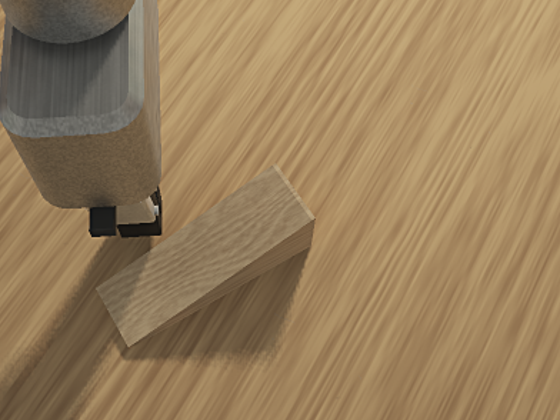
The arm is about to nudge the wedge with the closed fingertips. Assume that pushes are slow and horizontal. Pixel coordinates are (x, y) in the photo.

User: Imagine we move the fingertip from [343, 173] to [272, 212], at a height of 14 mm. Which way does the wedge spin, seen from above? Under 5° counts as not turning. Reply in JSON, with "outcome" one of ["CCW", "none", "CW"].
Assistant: {"outcome": "none"}
